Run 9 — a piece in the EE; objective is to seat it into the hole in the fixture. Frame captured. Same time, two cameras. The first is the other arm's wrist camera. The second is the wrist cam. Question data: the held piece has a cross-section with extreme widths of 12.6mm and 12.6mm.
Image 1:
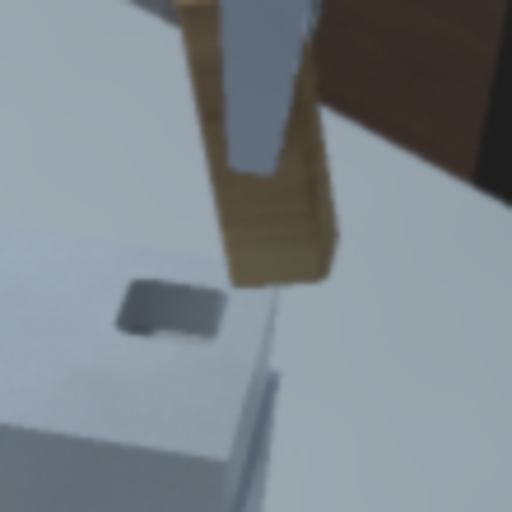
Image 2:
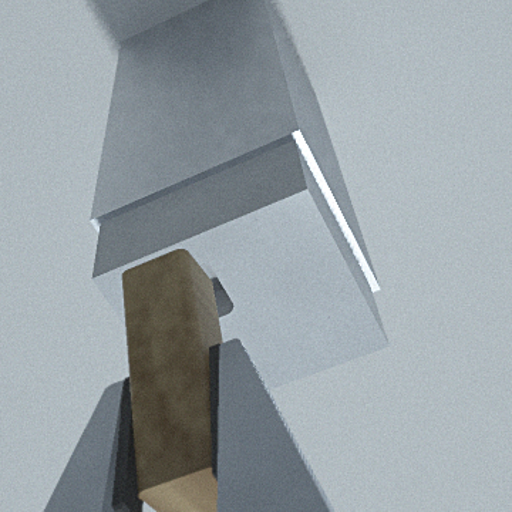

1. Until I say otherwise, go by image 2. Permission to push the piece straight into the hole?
No. Swing the piece's rear end 7° left and 14° towards the camera, pivoting on its tip. Shift the piece 4.2 mm right and 13.8 mm away from the camera. Then slide it straight in.
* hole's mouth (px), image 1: [172, 311]
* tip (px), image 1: [285, 259]
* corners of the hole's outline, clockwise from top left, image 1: [132, 276], [231, 291], [213, 347], [111, 331]
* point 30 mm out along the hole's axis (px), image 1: [189, 102]
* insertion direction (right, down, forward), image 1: [-0.01, 0.71, 0.71]
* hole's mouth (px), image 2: [190, 298]
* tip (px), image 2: [167, 279]
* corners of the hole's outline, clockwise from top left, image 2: [142, 285], [206, 259], [237, 310], [175, 334]
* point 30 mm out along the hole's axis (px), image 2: [192, 421]
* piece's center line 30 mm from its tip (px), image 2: [189, 446]
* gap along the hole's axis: 11.8 mm
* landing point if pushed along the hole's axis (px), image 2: [168, 238]
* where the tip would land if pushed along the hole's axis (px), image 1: [274, 338]

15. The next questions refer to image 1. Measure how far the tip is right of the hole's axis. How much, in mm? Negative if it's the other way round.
13.8

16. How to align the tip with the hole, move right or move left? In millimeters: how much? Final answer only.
left, 13.8 mm
